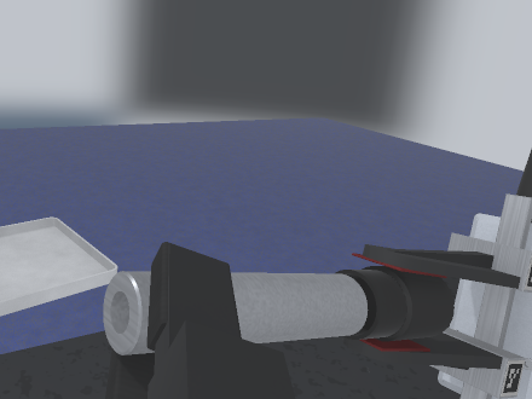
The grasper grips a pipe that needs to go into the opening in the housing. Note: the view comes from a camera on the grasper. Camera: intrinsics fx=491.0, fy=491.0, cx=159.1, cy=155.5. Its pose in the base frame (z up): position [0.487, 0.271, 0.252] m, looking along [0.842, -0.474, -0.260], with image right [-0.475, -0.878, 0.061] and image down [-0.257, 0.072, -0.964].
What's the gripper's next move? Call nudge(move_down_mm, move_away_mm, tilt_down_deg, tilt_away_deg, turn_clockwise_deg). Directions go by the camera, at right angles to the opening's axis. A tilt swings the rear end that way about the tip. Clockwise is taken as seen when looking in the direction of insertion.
nudge(0.0, 0.0, 0, 0, 0)

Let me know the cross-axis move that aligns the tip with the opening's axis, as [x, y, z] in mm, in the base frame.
[0.0, 0.0, 0.0]

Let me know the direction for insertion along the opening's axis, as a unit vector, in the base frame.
[0.00, -0.98, -0.21]

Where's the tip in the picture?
(341, 304)

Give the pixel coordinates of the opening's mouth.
(349, 303)

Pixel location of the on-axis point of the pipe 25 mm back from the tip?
(290, 306)

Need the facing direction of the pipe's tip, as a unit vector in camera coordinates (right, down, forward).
[0.85, 0.13, 0.52]

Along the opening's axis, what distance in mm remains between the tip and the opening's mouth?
4 mm

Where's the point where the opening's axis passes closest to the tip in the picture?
(341, 304)

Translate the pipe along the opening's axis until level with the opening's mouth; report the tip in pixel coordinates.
(349, 303)

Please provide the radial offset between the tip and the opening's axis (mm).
0 mm
